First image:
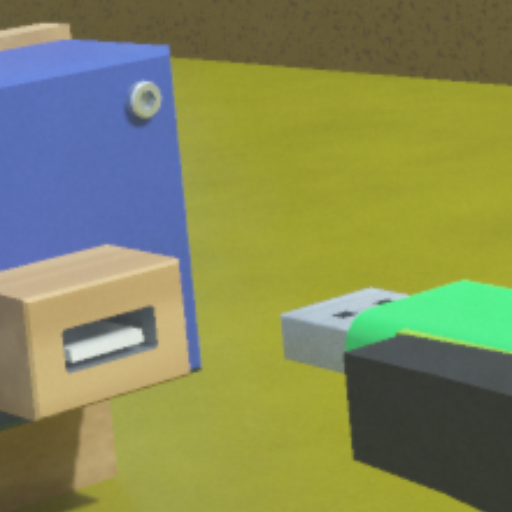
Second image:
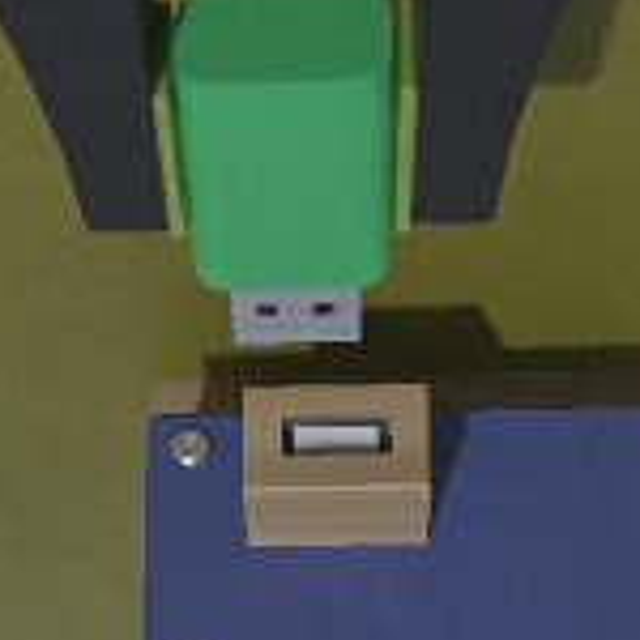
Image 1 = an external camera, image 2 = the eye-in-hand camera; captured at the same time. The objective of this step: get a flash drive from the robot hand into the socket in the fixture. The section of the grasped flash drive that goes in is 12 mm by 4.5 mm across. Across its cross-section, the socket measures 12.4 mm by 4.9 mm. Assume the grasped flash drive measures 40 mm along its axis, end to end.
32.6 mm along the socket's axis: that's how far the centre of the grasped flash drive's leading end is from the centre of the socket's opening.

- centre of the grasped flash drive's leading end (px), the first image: (327, 322)
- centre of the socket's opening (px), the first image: (110, 339)
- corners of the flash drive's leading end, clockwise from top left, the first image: (278, 314), (371, 286), (375, 330), (282, 359)
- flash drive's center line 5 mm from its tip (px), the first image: (362, 330)
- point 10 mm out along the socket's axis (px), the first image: (165, 353)
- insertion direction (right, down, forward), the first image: [-0.57, -0.04, 0.82]
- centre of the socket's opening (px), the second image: (335, 435)
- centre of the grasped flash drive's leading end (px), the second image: (297, 322)
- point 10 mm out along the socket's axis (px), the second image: (335, 389)
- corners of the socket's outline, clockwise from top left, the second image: (280, 417), (390, 414), (391, 454), (280, 456)
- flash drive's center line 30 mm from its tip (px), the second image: (286, 118)
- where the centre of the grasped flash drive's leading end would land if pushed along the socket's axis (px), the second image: (303, 482)
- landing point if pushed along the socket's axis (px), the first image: (132, 279)

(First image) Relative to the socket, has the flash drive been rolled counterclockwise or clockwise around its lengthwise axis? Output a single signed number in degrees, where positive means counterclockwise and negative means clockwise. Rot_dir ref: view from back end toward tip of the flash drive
0

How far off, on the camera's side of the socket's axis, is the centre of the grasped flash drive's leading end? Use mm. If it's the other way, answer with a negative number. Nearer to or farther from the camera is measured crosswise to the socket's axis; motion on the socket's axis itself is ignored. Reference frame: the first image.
-1

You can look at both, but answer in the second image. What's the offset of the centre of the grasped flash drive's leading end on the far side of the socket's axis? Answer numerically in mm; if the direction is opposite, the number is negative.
-6

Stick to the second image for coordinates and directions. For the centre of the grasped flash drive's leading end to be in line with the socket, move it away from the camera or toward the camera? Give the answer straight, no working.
away

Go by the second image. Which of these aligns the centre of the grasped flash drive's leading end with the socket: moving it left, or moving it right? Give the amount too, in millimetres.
right, 4 mm

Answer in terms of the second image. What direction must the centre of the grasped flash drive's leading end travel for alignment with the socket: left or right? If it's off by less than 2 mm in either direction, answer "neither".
right

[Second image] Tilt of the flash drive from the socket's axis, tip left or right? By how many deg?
0°
